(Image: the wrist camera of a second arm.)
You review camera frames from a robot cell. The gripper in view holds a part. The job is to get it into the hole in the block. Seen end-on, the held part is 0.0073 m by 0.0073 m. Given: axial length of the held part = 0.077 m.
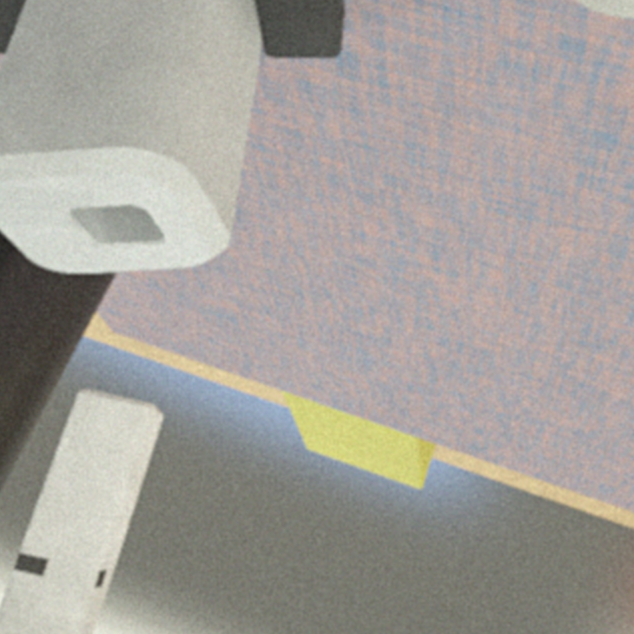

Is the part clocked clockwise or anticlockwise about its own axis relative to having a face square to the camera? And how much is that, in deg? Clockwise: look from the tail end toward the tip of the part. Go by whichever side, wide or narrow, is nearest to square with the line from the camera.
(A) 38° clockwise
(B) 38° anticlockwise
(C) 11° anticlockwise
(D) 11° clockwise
C
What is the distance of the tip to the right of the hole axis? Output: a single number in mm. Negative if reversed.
4.4
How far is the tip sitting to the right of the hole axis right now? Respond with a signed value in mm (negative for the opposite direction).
4.4
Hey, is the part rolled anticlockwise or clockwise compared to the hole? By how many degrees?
15° clockwise
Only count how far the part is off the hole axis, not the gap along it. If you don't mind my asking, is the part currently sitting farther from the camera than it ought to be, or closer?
closer
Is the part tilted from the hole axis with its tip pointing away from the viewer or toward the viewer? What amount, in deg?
14° toward
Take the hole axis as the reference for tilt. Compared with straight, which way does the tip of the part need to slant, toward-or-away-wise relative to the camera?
Away from the camera
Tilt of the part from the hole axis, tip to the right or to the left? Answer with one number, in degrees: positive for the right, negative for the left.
7
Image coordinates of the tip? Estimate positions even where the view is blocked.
(123, 400)
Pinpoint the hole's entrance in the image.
(117, 227)
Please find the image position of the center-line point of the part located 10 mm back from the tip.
(83, 516)
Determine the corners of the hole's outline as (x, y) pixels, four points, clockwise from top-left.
(64, 210), (140, 205), (167, 242), (96, 247)
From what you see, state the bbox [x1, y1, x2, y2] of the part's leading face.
[83, 388, 161, 411]
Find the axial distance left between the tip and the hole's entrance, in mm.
18.5
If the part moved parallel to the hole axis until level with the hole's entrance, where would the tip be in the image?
(161, 225)
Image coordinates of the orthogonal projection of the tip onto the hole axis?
(73, 401)
